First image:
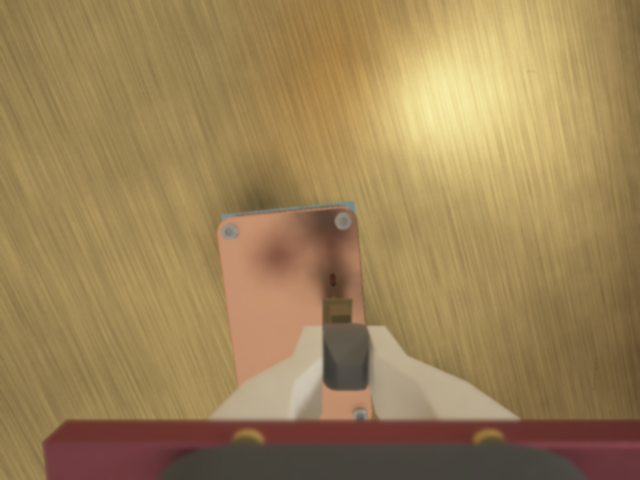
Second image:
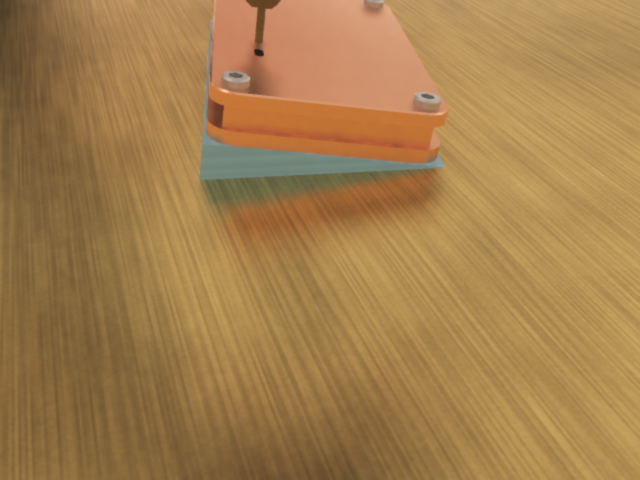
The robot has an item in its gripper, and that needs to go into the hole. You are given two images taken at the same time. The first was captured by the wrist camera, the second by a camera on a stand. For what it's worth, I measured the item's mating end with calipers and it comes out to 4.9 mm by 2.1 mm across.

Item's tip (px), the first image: (334, 302)
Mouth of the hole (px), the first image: (332, 280)
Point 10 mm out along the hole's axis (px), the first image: (333, 287)
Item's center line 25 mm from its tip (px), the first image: (339, 326)
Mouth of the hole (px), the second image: (259, 52)
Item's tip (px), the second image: (259, 40)
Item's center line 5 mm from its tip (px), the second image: (260, 20)
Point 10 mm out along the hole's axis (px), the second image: (263, 12)
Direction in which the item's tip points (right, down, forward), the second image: [-0.12, 0.85, 0.51]
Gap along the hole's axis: 0.2 mm
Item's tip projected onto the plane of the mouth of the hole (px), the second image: (258, 41)
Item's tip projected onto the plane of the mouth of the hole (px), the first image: (334, 301)

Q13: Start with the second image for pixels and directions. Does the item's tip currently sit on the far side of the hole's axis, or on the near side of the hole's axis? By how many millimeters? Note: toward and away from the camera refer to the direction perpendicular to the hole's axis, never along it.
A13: 8.9 mm to the far side

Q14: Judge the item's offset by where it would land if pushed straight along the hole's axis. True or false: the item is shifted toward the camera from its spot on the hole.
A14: False

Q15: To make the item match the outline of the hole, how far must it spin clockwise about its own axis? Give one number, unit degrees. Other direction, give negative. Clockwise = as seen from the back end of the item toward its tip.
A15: -5
